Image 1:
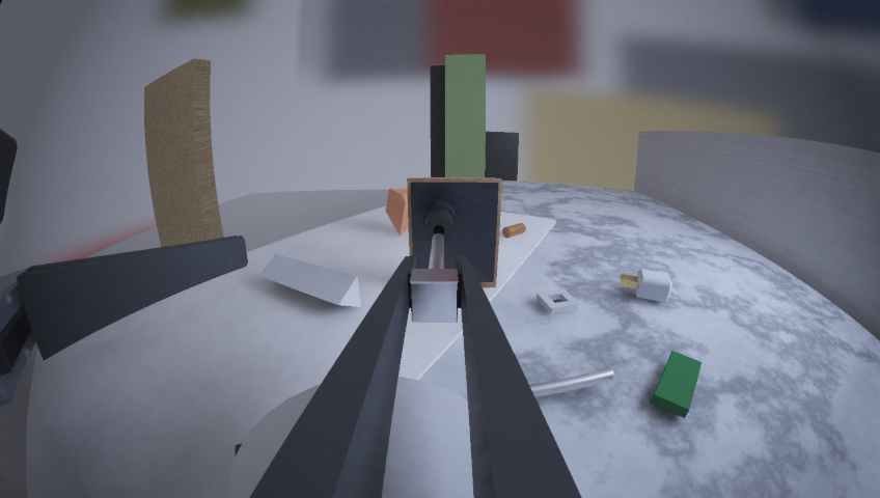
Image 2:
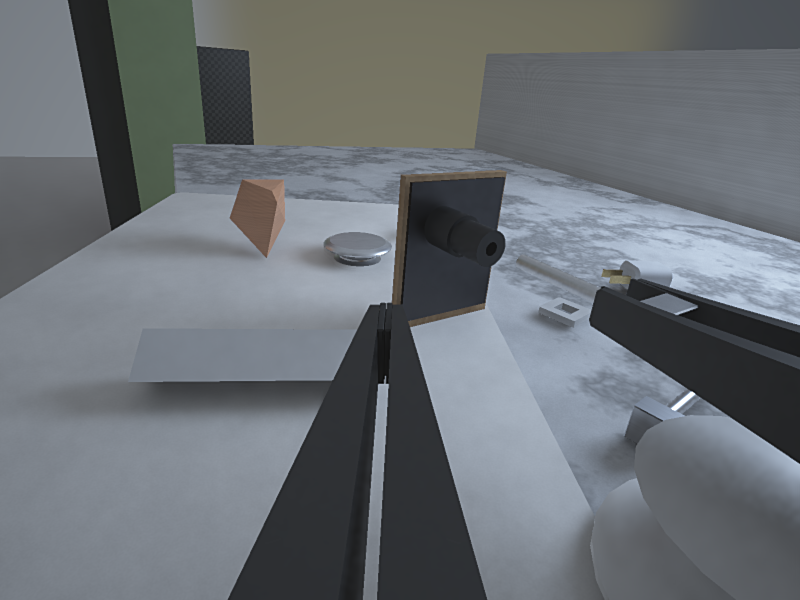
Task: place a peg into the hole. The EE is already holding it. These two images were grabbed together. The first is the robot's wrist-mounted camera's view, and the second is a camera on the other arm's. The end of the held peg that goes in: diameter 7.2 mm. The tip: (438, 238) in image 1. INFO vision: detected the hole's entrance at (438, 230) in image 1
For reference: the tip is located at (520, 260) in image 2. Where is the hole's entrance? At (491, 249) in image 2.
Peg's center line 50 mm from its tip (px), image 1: (436, 272)
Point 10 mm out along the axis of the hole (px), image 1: (438, 234)
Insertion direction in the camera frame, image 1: [0.00, -0.35, 0.94]
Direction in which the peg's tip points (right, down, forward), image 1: [0.00, -0.35, 0.94]
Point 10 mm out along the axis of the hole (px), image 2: (505, 255)
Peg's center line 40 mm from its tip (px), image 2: (589, 292)
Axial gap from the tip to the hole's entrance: 20.2 mm
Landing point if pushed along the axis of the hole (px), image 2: (491, 247)
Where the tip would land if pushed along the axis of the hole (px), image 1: (438, 229)
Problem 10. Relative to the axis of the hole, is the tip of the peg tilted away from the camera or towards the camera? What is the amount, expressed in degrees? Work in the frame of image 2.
0°
